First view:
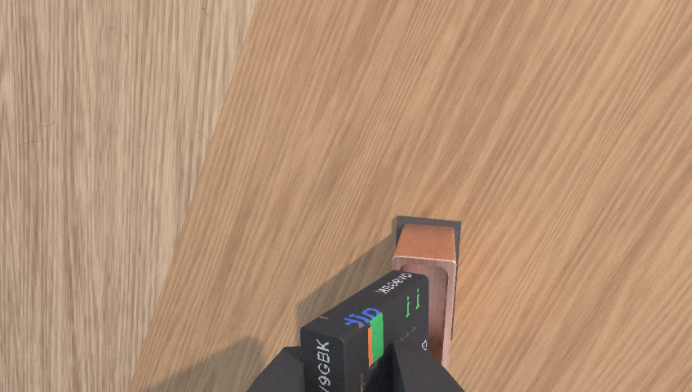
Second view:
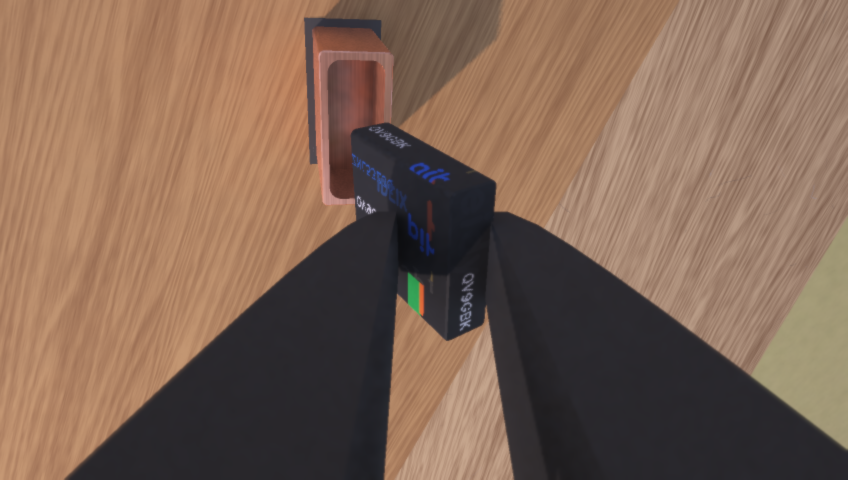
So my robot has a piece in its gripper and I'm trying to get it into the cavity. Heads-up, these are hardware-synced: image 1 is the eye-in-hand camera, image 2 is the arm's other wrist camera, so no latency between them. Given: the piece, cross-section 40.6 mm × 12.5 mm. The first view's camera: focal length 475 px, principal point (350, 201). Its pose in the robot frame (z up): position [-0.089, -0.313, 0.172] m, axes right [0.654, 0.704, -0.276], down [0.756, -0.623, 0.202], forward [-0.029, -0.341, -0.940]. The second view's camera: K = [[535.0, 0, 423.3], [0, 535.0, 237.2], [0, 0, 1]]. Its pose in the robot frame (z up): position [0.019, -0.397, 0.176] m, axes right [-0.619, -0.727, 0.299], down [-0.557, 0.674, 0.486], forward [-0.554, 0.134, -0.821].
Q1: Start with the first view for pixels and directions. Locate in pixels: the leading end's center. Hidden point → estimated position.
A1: (410, 335)
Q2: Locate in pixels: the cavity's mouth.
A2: (420, 324)
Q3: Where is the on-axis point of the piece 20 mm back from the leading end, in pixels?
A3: (377, 365)
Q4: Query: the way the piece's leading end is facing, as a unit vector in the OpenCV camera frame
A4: [0.54, -0.17, 0.82]
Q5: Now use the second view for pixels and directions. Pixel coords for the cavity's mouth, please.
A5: (356, 133)
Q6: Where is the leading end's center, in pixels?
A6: (373, 193)
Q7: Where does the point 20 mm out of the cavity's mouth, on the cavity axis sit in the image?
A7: (363, 156)
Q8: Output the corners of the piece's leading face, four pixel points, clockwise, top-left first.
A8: (351, 130), (389, 122), (392, 245), (359, 257)
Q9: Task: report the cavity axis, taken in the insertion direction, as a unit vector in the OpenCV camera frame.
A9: [-0.22, -0.49, 0.84]
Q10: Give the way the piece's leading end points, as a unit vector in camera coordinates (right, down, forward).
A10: [-0.56, -0.44, 0.70]
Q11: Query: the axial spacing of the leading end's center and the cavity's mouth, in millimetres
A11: 25.7 mm
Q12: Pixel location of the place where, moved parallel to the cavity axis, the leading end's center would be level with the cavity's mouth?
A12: (362, 160)
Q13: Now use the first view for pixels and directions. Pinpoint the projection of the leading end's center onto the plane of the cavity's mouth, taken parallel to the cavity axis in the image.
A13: (415, 300)
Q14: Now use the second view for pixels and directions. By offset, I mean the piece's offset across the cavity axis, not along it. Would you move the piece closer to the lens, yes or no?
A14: Yes
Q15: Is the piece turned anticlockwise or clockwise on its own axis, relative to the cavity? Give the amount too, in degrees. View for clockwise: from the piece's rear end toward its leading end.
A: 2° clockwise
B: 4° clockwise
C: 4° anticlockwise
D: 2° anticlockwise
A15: C
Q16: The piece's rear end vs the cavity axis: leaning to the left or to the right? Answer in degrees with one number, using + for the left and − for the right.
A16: -21
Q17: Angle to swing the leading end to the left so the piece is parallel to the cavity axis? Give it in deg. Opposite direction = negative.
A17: -21
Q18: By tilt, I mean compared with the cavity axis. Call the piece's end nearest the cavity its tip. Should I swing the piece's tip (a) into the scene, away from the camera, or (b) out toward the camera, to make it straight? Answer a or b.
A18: a
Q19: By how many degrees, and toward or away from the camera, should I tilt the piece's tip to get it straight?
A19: 7 degrees, away from the camera.
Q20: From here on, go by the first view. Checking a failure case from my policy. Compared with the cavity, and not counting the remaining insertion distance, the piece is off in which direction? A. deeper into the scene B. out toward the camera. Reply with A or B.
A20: B
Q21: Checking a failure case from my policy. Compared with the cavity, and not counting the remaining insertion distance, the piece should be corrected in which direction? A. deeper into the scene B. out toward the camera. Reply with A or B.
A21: A
